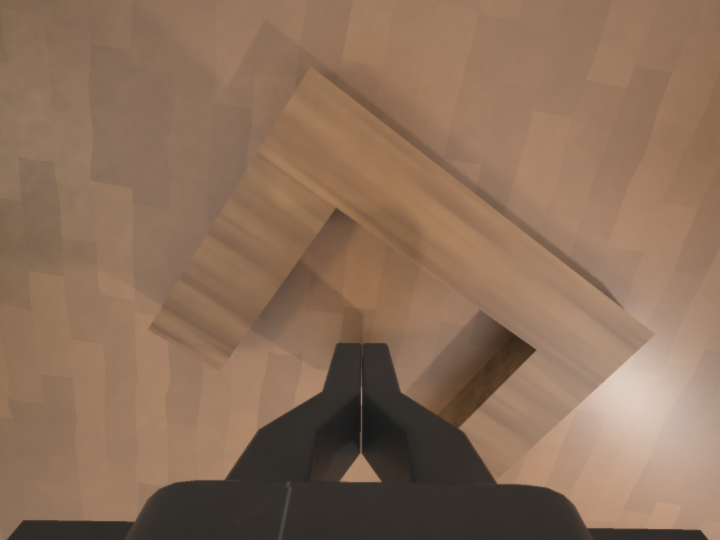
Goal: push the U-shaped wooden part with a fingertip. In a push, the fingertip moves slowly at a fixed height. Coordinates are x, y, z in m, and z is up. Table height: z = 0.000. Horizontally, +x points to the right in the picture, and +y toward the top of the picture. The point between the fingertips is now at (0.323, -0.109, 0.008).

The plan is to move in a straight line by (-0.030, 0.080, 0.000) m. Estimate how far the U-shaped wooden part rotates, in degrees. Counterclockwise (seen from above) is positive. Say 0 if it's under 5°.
-24
